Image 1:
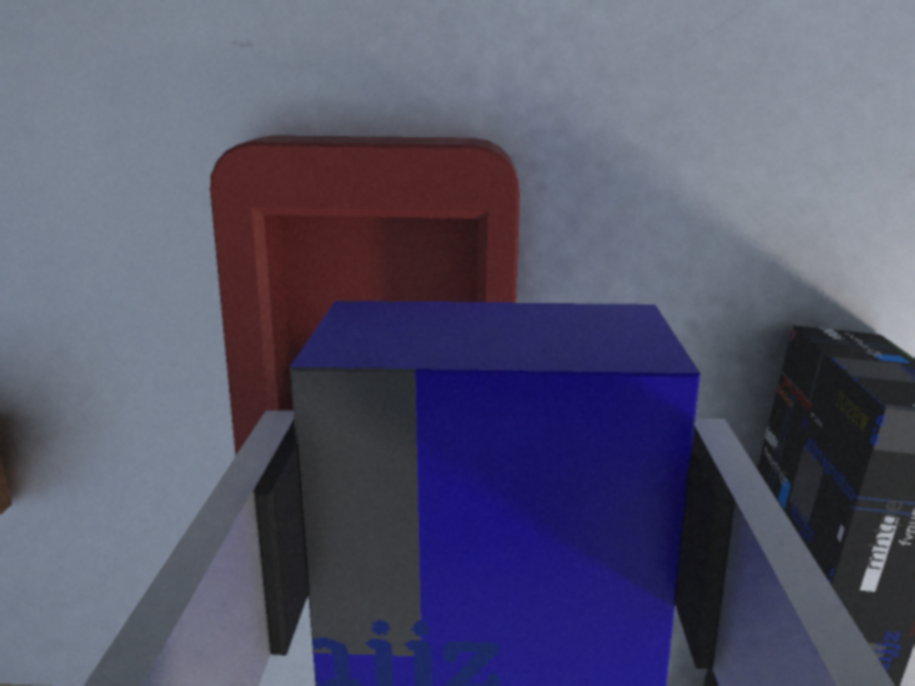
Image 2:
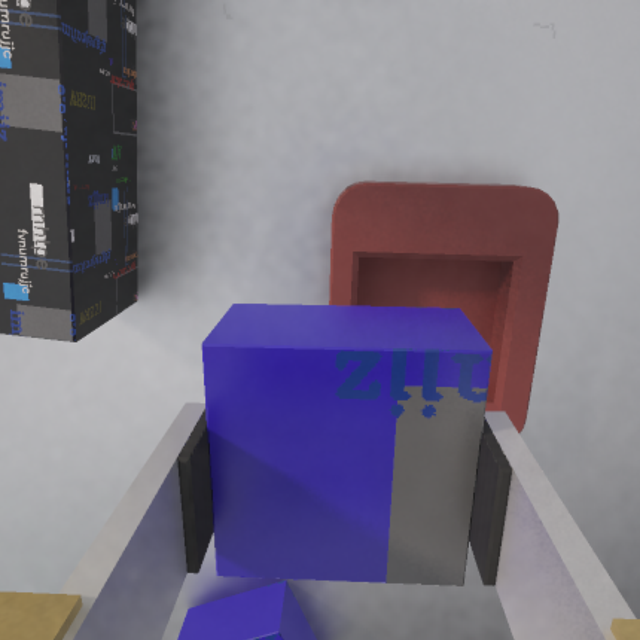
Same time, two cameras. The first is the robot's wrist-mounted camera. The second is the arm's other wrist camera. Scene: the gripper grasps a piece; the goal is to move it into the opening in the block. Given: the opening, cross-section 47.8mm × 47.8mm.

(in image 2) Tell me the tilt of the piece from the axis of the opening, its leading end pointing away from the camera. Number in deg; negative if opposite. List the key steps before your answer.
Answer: If it were straight, the piece would be seen about 25° from end-on
It's seen about 25° from end-on
Its rear end leans 25 - 25 = 0°
=> 0
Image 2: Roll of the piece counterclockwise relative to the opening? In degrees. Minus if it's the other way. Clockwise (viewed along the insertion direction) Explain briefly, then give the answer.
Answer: Across its leading end, its midline runs from [238, 404] to [449, 411]
Matched to the opening, that would run from [238, 403] to [449, 412]
So it's rolled about 1° counterclockwise
=> 1
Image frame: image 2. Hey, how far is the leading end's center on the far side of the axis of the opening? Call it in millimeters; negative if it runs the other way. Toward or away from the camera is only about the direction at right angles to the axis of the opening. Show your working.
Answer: Image 2: leading end at [342, 407], opening at [430, 334]
Image 1: leading end at [491, 444], opening at [372, 322]
Let g be the gap along the axis, d the offset away from image 2's camera, and s the offset to the right in image 2
s ≈ -26.5 mm
In image 2 it looks 6.4 mm out along the axis: 0.33 g + 0.92 d + 0.21 s = 6.4
In image 1 it looks 9.3 mm out along the axis: 0.34 g - 0.7 d + 0.63 s = 9.3
Solving: g = 59.4 mm, d = -8.3 mm
=> -8.3
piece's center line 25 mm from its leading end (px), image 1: [490, 534]
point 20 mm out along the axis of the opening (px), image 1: [357, 352]
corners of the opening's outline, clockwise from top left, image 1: [261, 216], [478, 220], [474, 420], [276, 414]
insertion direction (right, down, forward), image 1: [0.05, -0.33, 0.94]
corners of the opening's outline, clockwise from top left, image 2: [359, 258], [515, 262], [495, 405], [352, 399]
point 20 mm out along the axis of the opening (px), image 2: [439, 355]
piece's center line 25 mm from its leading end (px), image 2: [342, 466]
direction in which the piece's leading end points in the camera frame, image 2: [0.05, -0.33, 0.94]
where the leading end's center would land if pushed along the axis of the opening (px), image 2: [343, 330]
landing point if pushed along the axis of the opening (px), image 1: [493, 326]
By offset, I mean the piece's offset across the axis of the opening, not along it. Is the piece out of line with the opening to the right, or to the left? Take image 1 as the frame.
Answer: right
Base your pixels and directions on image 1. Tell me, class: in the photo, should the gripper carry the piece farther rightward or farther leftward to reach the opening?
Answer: It should carry it farther leftward.
